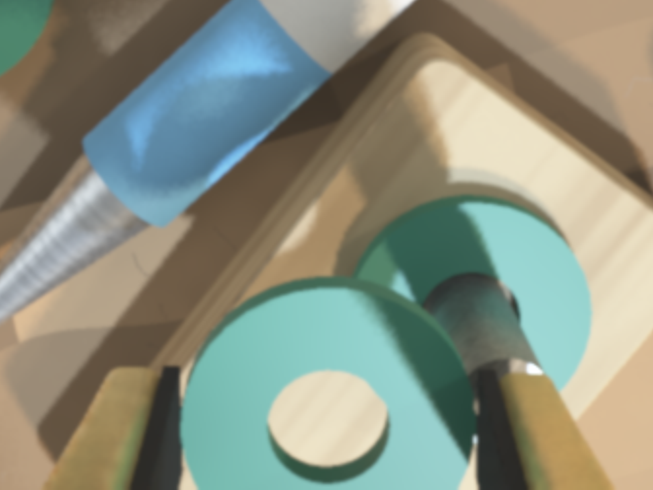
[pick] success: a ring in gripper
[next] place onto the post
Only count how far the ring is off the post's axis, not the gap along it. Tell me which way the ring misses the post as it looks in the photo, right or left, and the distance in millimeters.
Left, 21.6 millimeters

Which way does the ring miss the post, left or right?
left

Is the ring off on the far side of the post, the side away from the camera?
No

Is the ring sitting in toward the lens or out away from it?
in

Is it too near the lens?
Yes
